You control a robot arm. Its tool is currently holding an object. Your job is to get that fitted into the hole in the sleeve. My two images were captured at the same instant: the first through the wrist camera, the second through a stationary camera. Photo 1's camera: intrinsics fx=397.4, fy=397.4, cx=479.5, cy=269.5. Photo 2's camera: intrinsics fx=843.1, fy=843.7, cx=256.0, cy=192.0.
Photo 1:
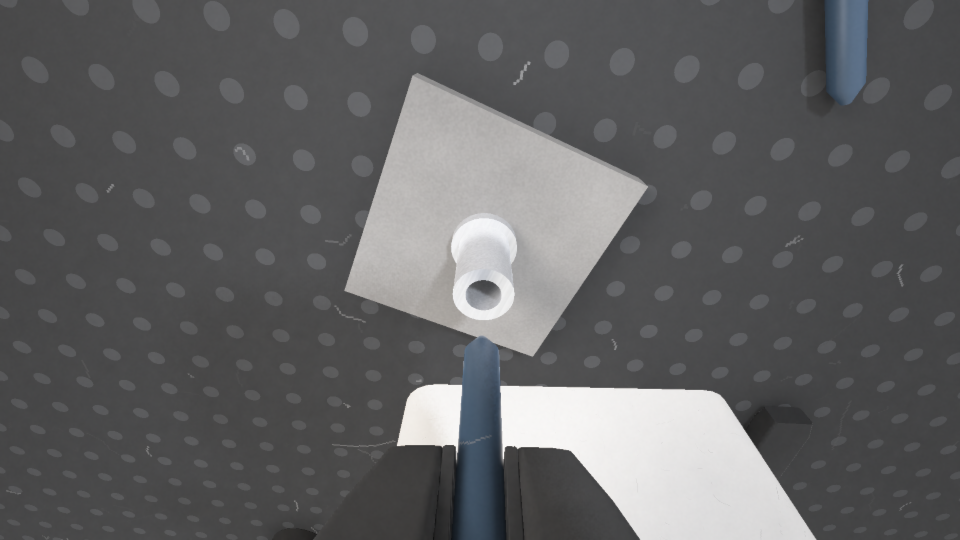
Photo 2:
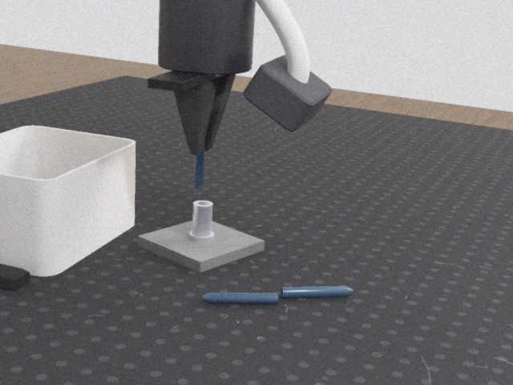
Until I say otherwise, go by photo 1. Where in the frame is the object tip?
(481, 339)

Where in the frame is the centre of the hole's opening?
(483, 295)

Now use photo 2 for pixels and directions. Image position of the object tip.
(198, 189)

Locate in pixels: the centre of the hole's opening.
(203, 203)

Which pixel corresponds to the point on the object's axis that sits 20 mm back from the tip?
(199, 160)

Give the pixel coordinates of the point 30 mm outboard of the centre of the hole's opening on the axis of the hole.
(204, 161)

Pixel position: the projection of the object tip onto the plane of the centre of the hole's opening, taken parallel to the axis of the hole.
(197, 202)

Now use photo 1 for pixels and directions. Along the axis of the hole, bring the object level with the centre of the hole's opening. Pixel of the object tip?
(482, 310)

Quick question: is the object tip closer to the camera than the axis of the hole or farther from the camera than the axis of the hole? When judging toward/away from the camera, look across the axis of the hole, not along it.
farther

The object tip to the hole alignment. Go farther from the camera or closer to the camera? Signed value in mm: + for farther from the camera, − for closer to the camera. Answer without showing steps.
-4.1

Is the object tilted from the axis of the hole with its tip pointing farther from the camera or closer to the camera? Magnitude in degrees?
0 deg
